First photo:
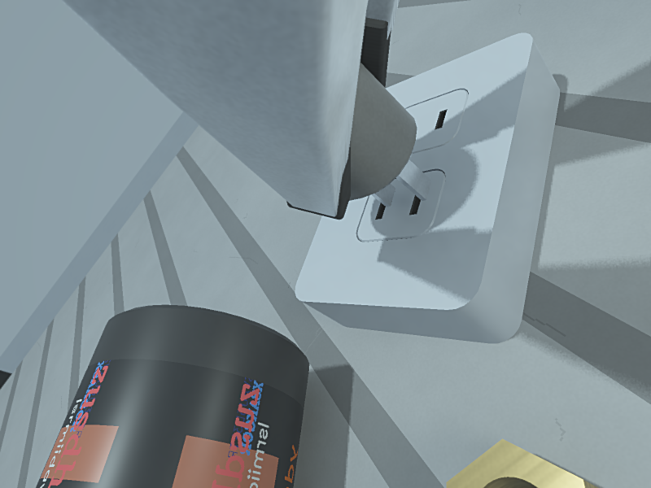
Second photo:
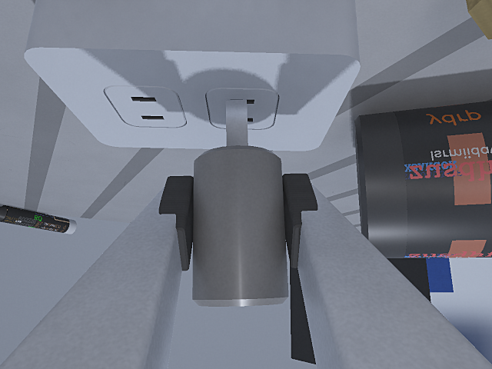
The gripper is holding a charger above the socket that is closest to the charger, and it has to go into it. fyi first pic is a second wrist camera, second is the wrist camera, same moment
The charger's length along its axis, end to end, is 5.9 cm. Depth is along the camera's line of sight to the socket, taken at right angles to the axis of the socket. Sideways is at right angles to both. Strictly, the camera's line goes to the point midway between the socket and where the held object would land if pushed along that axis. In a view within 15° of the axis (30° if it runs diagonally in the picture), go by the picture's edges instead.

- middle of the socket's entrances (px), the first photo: [398, 206]
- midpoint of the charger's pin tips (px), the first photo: [409, 194]
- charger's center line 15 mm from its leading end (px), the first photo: [375, 166]
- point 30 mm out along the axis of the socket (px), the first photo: [331, 143]
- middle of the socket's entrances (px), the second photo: [242, 111]
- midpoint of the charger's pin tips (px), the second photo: [236, 109]
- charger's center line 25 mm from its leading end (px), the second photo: [238, 185]
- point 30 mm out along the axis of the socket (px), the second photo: [240, 198]
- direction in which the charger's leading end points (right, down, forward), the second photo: [-0.03, -0.96, 0.26]
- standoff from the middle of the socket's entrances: 2.1 mm
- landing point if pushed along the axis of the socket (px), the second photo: [236, 103]
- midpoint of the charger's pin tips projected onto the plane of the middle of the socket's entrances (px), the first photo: [413, 198]
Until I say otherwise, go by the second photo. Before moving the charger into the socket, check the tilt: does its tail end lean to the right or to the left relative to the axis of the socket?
right
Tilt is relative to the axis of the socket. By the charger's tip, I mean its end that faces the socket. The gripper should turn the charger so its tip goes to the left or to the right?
So the tip goes to the right.
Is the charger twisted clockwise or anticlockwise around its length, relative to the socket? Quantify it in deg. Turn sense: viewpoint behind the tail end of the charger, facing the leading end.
0°
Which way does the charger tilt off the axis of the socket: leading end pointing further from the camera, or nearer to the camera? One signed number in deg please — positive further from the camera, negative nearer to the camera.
-1
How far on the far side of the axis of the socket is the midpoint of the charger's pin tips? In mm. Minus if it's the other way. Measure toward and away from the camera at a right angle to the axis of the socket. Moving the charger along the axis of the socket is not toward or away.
-4.8
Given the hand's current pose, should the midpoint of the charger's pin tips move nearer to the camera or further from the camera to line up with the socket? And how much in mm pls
4.8 mm further
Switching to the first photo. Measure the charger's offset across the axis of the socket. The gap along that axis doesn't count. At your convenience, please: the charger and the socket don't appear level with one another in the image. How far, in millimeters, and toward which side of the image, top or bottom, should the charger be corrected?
Toward the bottom, 4.4 mm
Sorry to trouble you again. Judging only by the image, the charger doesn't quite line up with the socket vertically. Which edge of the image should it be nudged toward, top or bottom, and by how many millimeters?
Bottom, 4.4 mm
